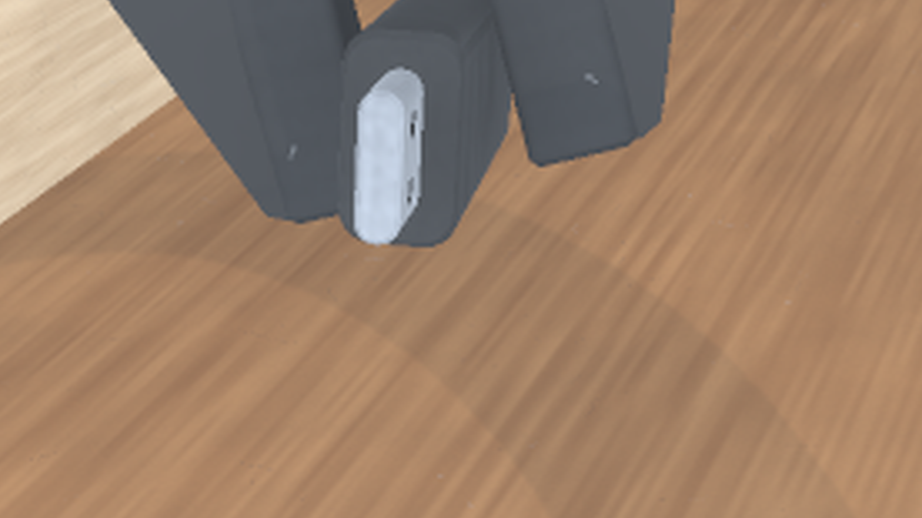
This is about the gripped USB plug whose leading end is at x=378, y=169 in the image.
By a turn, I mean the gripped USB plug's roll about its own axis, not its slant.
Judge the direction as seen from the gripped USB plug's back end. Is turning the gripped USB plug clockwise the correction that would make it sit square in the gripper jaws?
Yes
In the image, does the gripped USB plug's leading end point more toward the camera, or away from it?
Toward
